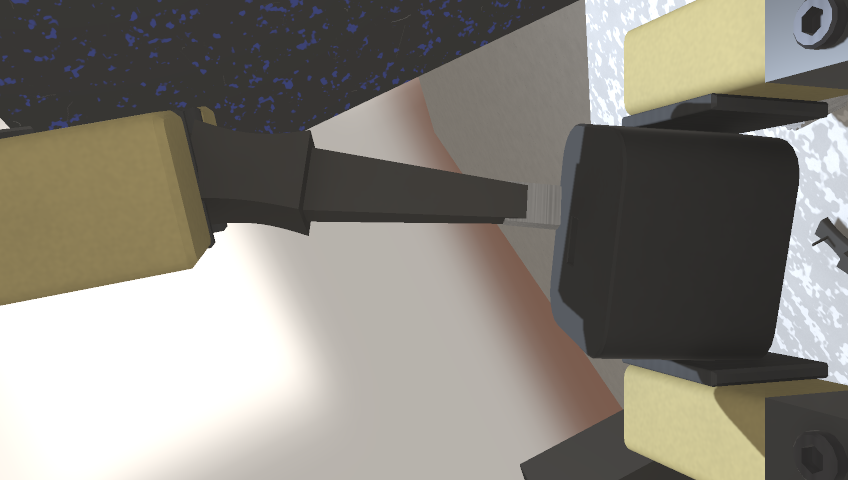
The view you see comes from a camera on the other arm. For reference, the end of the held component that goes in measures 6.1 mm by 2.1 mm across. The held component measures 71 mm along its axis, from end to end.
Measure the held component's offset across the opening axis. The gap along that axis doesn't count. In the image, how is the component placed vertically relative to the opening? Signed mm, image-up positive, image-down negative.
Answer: +4.8 mm
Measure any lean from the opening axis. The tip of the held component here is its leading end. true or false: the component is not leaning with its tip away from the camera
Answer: true
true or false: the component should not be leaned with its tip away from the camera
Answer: false
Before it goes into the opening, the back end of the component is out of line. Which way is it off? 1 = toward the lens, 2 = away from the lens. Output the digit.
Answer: 2
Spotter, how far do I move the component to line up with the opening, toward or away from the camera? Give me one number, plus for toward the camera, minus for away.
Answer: -1.7 mm
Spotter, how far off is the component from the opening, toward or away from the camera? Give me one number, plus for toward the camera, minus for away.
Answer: +1.7 mm
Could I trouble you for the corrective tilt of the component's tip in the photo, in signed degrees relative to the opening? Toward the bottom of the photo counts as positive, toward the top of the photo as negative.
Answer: -3°
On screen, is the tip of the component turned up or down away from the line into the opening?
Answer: down
